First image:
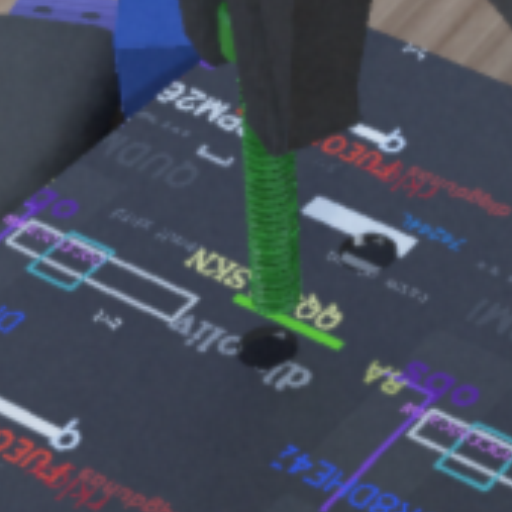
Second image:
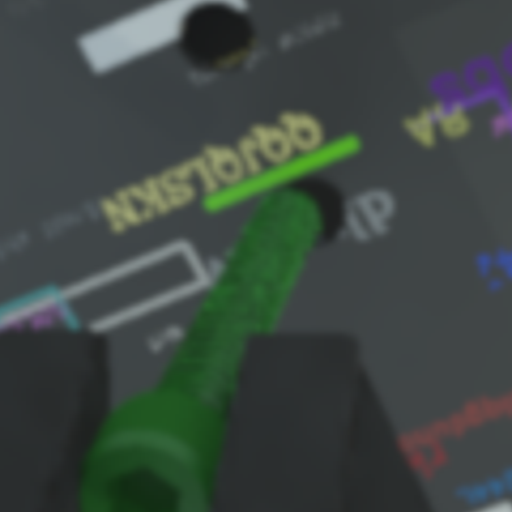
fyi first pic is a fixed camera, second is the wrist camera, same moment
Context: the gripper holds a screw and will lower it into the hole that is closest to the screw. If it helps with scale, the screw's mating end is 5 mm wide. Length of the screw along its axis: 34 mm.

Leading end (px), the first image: (276, 301)
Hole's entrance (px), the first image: (267, 347)
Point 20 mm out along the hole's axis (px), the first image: (248, 195)
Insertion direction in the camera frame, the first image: [-0.04, 0.78, 0.62]
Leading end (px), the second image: (287, 217)
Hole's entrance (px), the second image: (310, 212)
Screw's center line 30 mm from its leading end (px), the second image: (166, 457)
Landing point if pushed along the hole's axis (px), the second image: (295, 189)
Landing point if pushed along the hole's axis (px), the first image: (280, 332)

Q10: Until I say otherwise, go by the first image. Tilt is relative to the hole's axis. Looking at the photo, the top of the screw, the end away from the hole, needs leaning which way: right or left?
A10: left

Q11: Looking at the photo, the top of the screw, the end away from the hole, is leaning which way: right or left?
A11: right

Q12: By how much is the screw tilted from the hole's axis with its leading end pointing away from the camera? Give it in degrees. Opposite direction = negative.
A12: -5.9

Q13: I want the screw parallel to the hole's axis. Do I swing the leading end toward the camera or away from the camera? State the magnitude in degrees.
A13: Away, 5.9 degrees

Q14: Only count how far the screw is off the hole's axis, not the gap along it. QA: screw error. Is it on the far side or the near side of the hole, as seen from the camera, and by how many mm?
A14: Far side, 1.7 mm

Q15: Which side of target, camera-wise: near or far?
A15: Far.
